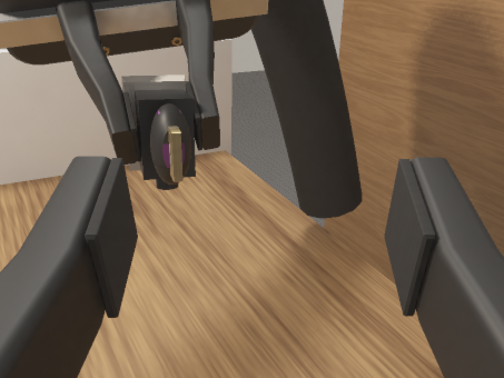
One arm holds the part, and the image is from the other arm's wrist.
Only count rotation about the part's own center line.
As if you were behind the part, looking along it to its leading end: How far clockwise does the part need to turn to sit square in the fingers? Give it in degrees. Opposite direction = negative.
8
